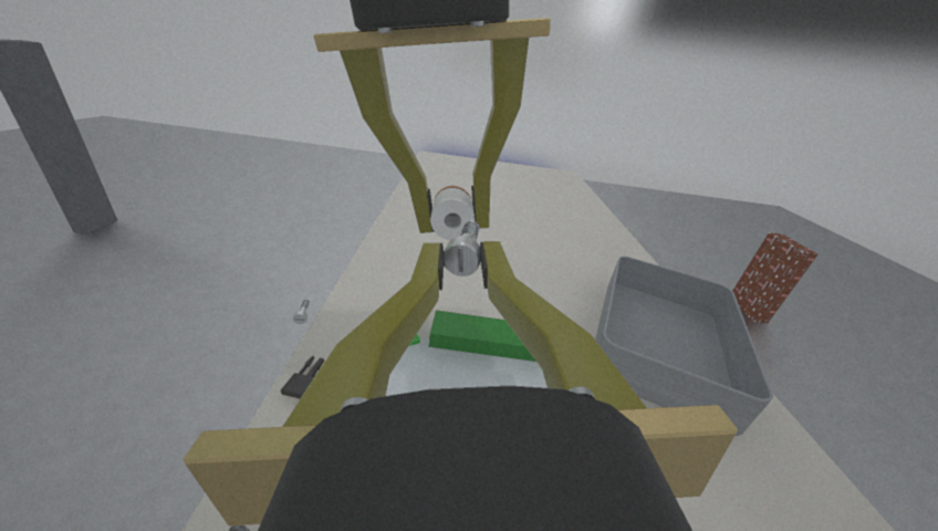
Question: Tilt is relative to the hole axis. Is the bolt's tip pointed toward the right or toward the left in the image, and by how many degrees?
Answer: Toward the right, 9°

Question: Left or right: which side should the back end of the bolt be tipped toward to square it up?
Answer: Right

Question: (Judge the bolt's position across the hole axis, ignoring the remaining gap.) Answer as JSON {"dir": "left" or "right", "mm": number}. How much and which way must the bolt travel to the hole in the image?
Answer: {"dir": "left", "mm": 9.1}

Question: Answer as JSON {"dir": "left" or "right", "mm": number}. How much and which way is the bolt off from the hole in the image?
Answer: {"dir": "right", "mm": 9.1}
